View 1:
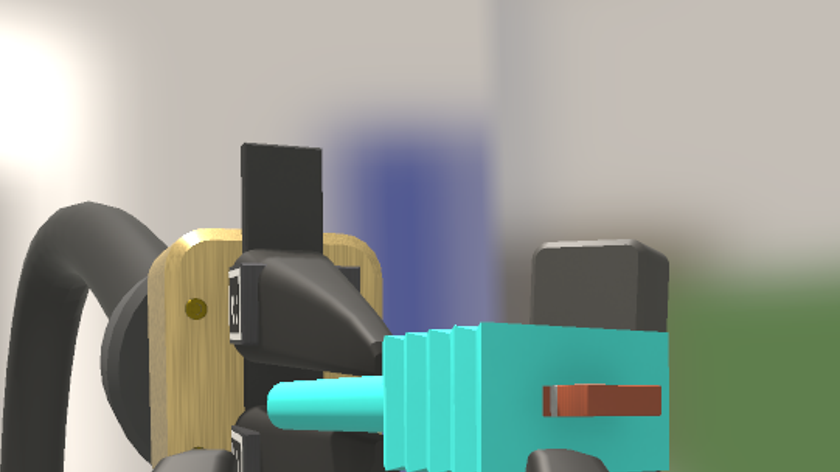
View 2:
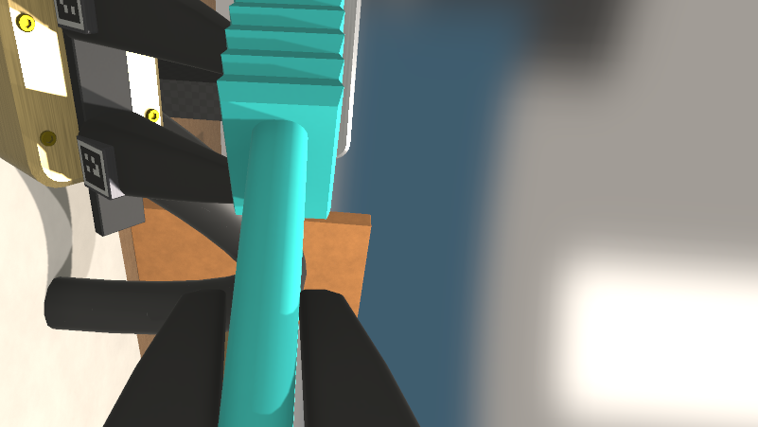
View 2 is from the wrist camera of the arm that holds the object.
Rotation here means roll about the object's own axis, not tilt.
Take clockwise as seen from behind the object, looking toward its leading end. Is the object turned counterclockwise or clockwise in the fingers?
Counterclockwise
